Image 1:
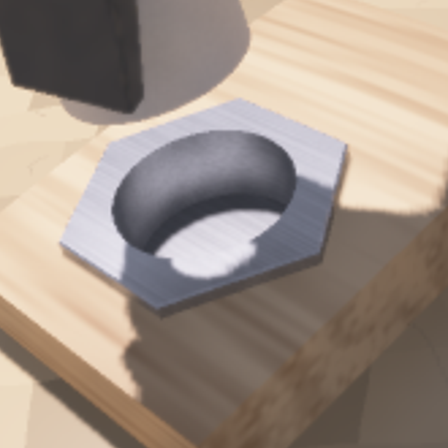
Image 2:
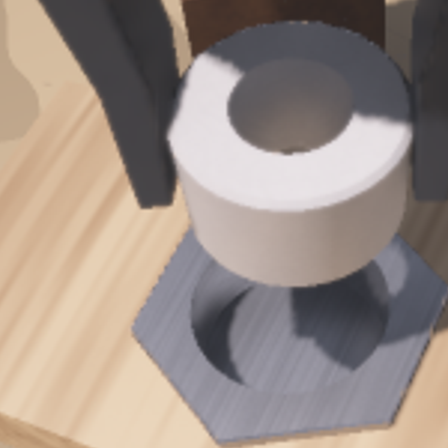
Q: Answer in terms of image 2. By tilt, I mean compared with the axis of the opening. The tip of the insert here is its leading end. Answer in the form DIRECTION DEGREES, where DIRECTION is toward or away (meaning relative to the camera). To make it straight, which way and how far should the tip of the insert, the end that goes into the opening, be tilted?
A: toward 5

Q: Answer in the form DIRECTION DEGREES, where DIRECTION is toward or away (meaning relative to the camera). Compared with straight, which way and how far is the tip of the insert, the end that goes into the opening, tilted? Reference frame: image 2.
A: away 5

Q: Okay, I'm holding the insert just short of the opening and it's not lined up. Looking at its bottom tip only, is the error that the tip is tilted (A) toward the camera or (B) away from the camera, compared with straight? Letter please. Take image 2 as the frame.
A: B

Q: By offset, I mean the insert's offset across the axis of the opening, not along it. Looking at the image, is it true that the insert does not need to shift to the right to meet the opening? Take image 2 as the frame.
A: Yes

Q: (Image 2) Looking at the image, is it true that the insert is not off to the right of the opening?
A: No
